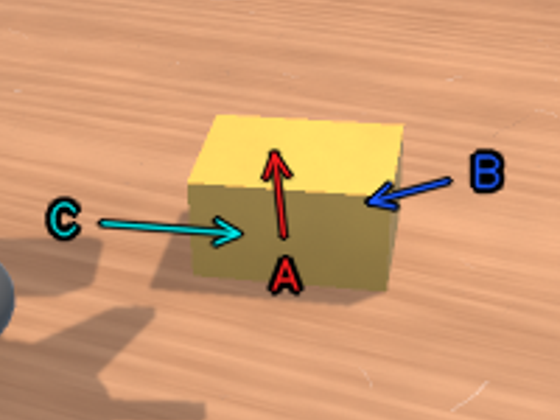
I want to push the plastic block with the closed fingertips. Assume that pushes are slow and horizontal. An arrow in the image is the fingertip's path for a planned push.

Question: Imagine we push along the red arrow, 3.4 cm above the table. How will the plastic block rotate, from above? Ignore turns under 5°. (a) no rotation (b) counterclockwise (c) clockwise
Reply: c
